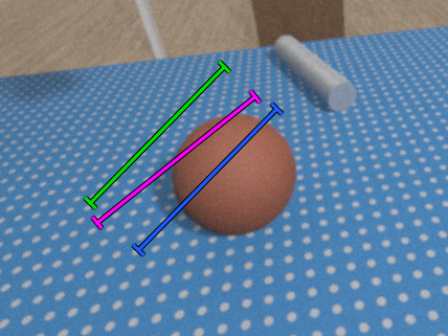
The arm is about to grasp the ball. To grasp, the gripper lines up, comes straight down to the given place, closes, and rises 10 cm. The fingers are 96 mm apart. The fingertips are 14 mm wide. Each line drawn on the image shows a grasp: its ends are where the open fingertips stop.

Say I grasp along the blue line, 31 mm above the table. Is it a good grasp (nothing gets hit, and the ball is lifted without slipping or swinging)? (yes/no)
yes
